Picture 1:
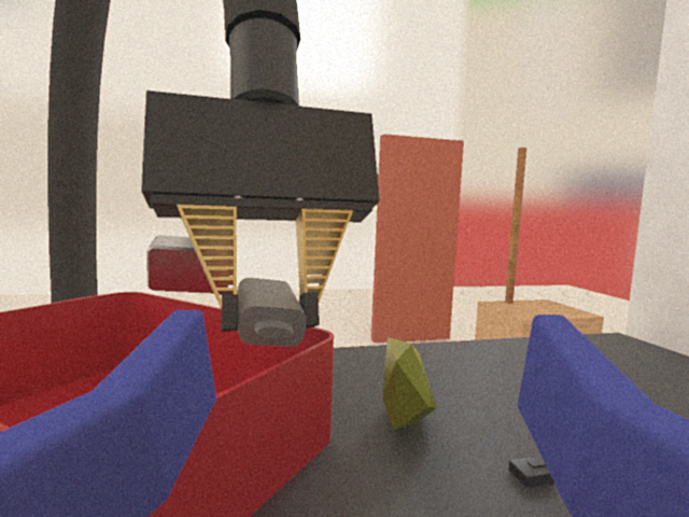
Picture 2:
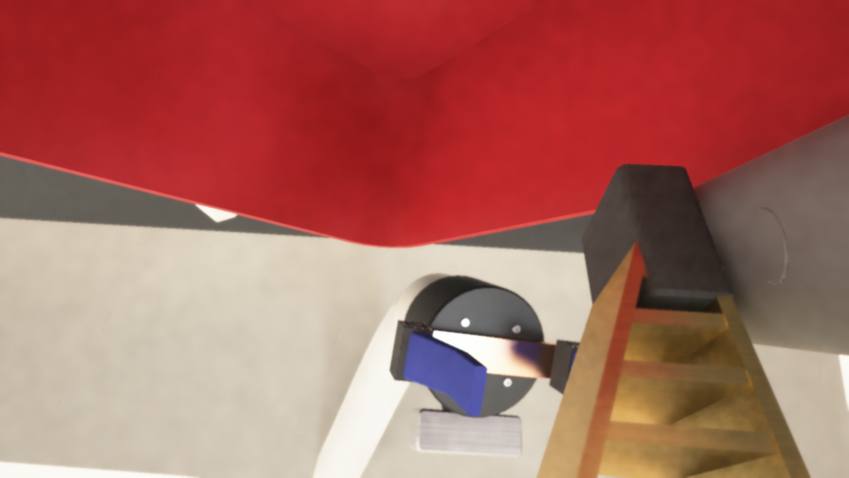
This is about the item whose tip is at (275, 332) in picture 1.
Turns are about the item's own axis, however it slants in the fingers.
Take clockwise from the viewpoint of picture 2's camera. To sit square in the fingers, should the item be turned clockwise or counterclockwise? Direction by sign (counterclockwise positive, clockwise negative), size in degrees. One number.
-6.9

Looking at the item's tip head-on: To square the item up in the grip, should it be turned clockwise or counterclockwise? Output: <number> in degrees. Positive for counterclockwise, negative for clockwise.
+6.9

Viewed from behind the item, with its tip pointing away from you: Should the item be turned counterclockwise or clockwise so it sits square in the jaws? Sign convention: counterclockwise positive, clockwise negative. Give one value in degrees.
-6.9
